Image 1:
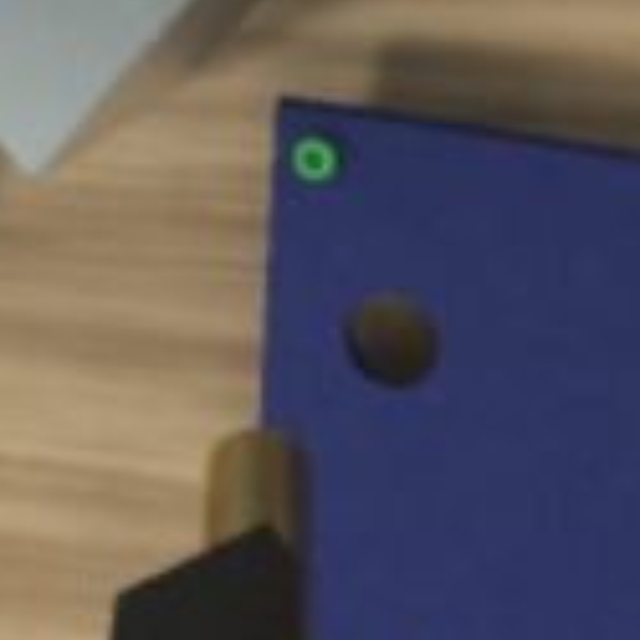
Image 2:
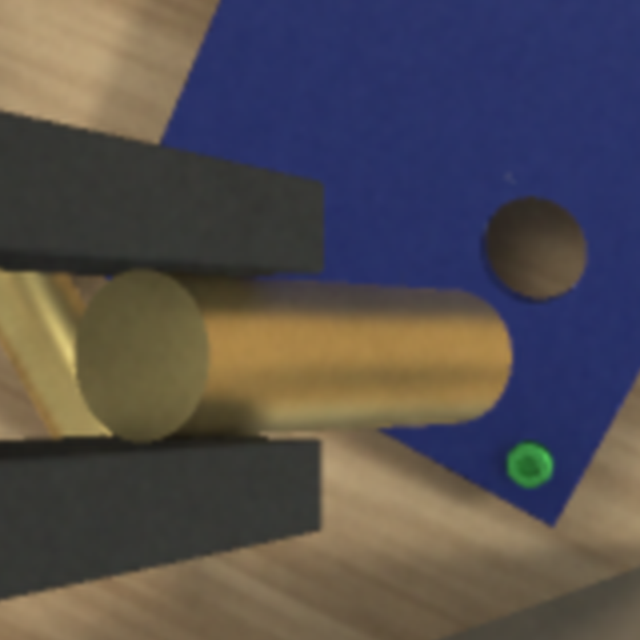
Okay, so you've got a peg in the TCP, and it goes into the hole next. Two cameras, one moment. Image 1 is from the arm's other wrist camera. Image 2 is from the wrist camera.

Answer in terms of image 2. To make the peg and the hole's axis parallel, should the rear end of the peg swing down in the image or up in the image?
Down

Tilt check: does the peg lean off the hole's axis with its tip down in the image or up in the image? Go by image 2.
Down

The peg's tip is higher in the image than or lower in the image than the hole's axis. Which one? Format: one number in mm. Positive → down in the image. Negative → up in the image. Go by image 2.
0.5

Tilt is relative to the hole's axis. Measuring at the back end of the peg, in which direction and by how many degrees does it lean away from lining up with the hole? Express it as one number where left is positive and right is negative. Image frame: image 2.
+16°

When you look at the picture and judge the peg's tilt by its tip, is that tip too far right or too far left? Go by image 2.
The tip is too far right.
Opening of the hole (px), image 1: (392, 341)
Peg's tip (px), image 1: (258, 475)
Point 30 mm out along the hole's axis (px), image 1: (302, 441)
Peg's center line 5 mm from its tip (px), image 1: (257, 502)
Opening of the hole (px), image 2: (532, 250)
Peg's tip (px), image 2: (452, 356)
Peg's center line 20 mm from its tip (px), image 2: (319, 356)
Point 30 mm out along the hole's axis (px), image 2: (466, 321)
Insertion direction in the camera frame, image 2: [0.36, -0.27, 0.89]
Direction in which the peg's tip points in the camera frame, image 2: [0.59, -0.01, 0.81]
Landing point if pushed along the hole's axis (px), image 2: (543, 256)
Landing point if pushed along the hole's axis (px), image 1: (382, 339)

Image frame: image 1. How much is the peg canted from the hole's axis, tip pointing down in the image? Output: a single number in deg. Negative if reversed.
-7

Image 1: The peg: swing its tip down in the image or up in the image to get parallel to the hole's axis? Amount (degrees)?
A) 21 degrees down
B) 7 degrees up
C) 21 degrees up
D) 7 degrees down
D
